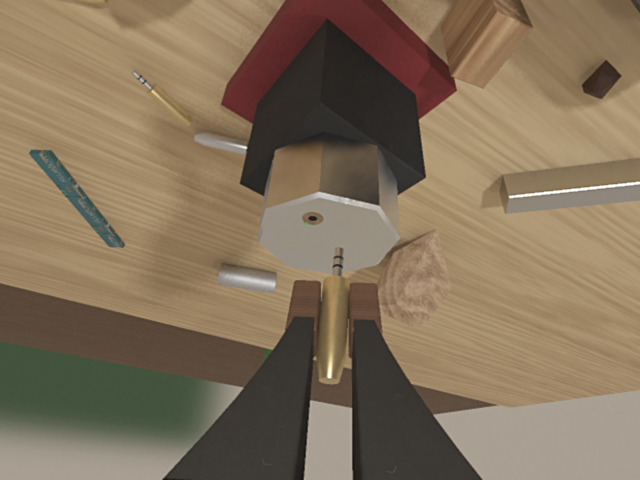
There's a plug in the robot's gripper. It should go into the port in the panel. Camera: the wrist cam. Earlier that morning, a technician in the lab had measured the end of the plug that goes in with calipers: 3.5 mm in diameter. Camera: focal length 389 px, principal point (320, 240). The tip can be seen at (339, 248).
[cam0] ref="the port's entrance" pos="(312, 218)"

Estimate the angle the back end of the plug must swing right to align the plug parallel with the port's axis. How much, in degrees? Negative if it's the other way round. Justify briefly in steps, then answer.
Tip at (339, 248)
30 mm back along its center line: (333, 327)
If it were straight, that would be at (336, 330)
The difference has a component of 3.8 px left
At about 3.23 px/mm, that's 3.8 / 3.23 = 1.2 mm
Its back end leans asin(1.2 / 30) = 2° that way, so its tip points right
So: 2
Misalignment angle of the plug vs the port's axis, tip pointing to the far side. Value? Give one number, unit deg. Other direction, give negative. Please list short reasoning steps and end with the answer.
Tip at (339, 248)
30 mm back along its center line: (333, 327)
If it were straight, that would be at (336, 330)
The difference has a component of 2.4 px to the near side
At about 1.16 px/mm, that's 2.4 / 1.16 = 2.1 mm
Its back end leans asin(2.1 / 30) = 4° that way, so its tip points to the far side
So: 4
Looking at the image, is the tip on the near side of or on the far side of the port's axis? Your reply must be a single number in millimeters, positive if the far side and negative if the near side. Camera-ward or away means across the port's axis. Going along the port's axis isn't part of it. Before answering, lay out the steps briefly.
Tip at (339, 248), port at (312, 218)
Gap along the axis ≈ 22.0 mm
Pushed straight in, it lands at (340, 200)
Its miss has a component of 19.8 px to the near side
Scale that way ≈ 1.53 px/mm
Offset = 19.8 / 1.53 = 12.9 mm
So: -12.9
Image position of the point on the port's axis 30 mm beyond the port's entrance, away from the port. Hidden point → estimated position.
(307, 283)
